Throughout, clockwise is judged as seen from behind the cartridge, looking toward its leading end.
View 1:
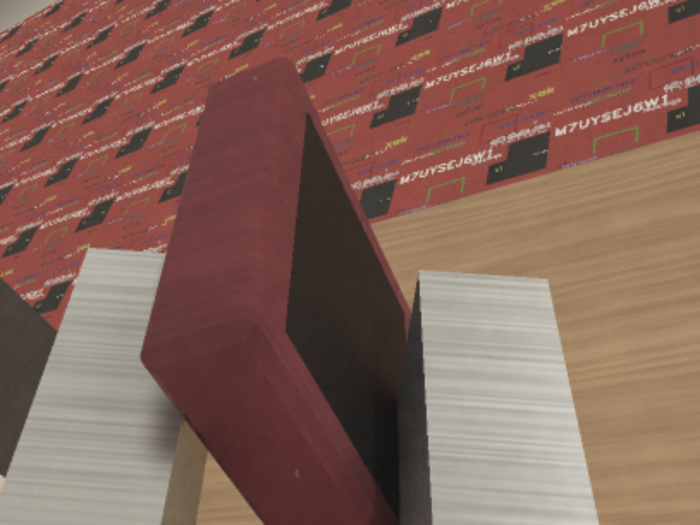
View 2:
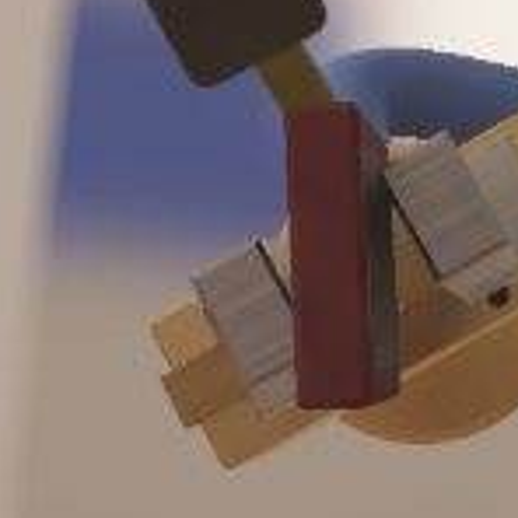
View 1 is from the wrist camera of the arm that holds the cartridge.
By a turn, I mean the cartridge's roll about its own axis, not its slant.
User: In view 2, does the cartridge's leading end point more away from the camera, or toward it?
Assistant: Toward
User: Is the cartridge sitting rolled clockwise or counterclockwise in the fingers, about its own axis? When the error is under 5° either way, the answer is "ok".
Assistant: Counterclockwise
